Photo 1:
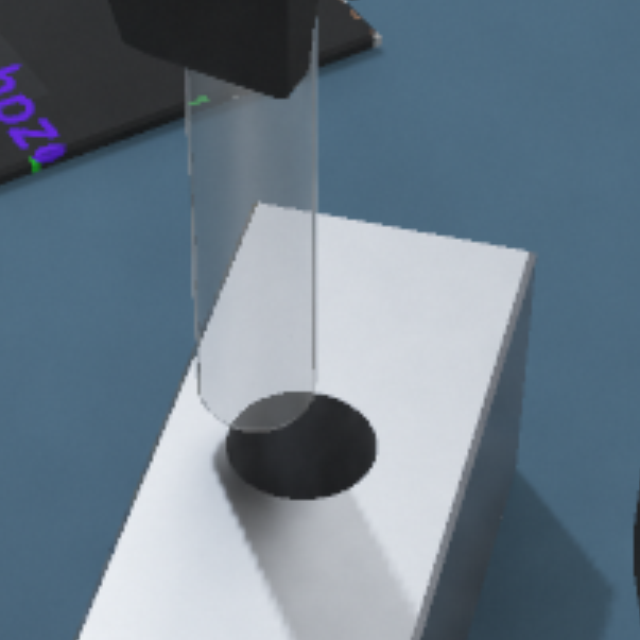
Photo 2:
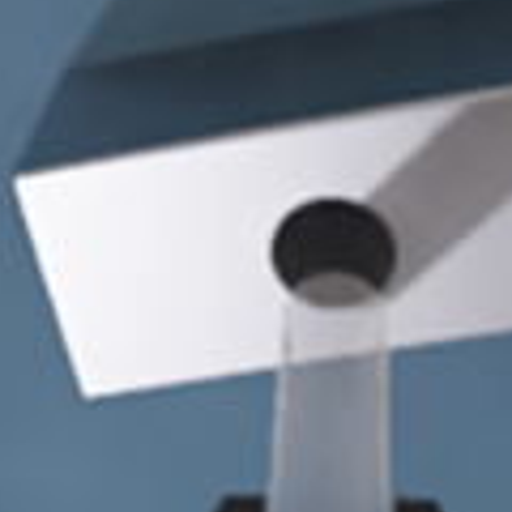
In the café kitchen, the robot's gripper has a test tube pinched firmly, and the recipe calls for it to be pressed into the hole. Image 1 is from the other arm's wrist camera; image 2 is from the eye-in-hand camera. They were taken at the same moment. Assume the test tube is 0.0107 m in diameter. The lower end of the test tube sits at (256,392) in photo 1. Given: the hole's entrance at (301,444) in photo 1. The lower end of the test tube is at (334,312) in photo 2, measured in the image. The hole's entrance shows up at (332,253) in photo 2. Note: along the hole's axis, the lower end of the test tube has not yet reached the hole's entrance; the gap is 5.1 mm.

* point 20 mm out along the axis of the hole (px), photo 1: (305,282)
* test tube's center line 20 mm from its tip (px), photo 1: (253,233)
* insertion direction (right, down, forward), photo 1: [0.03, 0.74, 0.68]
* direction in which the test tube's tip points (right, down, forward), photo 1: [0.05, 0.71, 0.71]
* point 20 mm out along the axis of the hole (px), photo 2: (320,348)
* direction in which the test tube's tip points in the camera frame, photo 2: [0.02, -0.55, 0.83]
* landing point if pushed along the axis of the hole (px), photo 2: (337,289)
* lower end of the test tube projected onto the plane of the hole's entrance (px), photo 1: (256,432)

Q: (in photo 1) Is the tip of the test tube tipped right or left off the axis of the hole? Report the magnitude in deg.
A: right, 1.1 deg

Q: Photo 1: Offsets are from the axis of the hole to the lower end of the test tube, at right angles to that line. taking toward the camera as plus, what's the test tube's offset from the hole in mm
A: -1.5 mm

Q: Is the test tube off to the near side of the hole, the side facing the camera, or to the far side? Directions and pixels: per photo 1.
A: far

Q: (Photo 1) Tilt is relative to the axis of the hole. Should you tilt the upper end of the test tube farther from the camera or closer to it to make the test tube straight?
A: farther

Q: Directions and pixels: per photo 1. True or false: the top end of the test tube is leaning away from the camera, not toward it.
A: False
